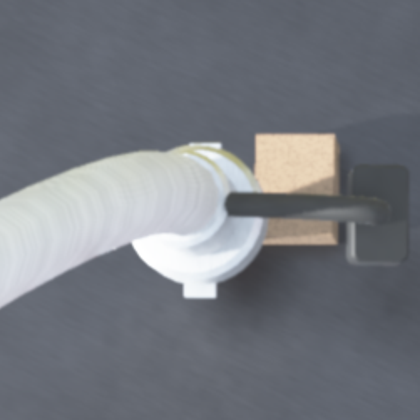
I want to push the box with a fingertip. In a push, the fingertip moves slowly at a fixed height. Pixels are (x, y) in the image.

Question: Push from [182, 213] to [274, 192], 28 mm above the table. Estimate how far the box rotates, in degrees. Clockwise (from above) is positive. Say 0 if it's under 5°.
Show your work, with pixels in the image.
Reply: In the image, it goes mostly right.
The center of mass is at [297, 189].
The push's line passes through the center of mass.
Pushing right, through the center of mass, slides it with almost no turn.
Answer: 0
